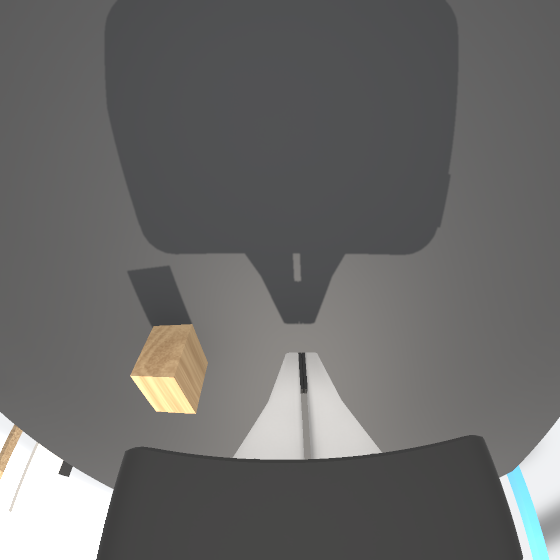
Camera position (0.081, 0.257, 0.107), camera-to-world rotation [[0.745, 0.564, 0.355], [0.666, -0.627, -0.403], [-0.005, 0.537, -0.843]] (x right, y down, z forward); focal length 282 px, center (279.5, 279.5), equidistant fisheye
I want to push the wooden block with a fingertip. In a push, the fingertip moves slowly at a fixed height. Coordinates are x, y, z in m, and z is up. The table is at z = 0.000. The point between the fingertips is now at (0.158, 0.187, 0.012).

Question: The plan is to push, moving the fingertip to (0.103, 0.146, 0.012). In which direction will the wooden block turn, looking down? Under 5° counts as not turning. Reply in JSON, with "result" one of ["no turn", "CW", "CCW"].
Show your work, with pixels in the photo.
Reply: The push goes from (301, 354) to (166, 342).
In the photo, it goes mostly left.
The center of mass is at (173, 368). Projected to the push's height, it's at (175, 361).
The push's line passes above the center of mass.
Pushing left, above the center of mass, turns it counterclockwise.
Answer: {"result": "CCW"}

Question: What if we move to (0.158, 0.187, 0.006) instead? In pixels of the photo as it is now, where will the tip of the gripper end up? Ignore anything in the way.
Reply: (300, 346)

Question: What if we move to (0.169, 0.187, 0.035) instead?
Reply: (320, 401)
